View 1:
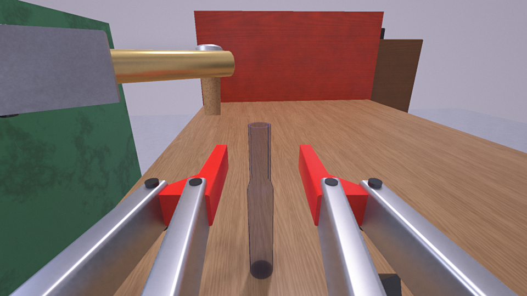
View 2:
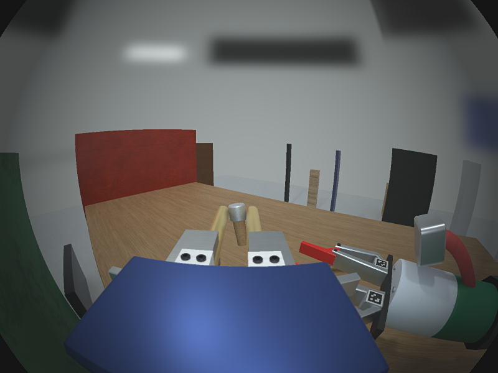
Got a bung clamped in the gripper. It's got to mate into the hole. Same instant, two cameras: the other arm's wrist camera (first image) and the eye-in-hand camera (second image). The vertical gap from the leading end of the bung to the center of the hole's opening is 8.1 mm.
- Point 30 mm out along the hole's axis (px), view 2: (258,215)
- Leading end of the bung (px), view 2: (242,244)
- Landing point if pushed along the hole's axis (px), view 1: (213,127)
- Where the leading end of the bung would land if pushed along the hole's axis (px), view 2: (242,250)
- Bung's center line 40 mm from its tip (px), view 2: (236,206)
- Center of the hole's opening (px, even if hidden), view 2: (257,238)

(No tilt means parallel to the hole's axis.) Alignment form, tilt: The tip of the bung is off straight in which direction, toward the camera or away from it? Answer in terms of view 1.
The tip is off straight by 11° toward the camera.

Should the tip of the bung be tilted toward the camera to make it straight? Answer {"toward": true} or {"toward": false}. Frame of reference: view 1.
{"toward": false}

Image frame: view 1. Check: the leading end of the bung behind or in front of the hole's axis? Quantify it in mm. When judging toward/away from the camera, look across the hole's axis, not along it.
In front, 1.2 mm
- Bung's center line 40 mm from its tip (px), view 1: (209,50)
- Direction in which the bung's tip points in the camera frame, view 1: [0.02, 0.98, 0.18]
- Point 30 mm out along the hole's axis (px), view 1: (258,79)
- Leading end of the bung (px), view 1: (212,115)
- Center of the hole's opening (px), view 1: (259,124)

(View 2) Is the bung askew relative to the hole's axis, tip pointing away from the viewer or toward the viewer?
Toward
